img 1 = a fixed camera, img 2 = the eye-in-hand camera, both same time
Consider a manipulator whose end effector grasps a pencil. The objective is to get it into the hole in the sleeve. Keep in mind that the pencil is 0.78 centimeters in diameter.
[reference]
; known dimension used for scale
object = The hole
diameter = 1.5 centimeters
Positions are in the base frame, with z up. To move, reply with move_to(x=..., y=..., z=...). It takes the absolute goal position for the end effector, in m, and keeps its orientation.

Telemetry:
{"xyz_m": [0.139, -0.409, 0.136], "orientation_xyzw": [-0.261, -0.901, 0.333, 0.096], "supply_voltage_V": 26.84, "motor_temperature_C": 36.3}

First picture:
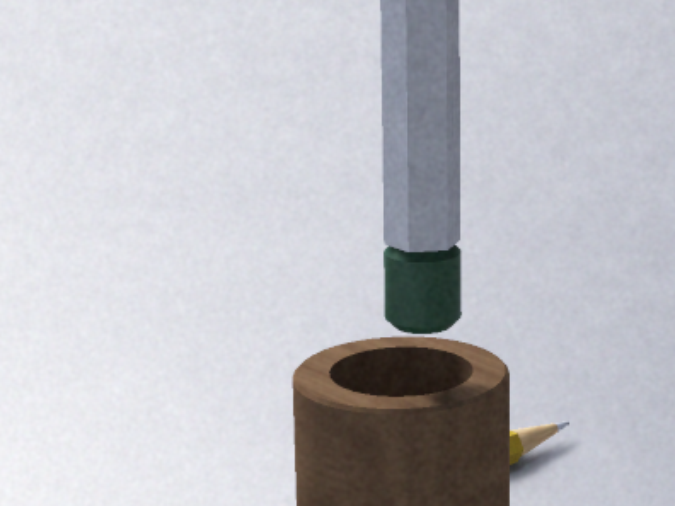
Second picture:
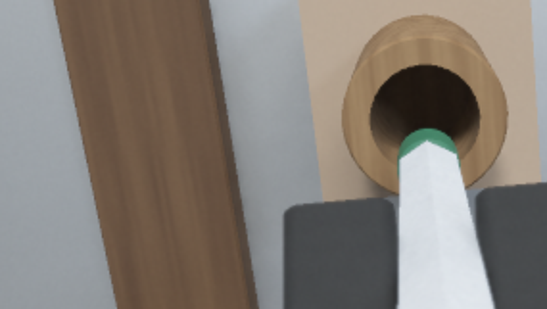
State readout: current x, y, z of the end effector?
[0.139, -0.409, 0.136]

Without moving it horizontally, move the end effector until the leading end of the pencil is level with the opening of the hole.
move_to(x=0.139, y=-0.409, z=0.130)

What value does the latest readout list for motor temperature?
36.3 C

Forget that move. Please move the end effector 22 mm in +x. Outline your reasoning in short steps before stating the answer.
Now at [0.139, -0.409, 0.136]
Move by [0.022, 0.000, 0.000]
x: 0.139 + 0.022 = 0.161
y: -0.409 + 0.000 = -0.409
z: 0.136 + 0.000 = 0.136
Answer: move_to(x=0.161, y=-0.409, z=0.136)
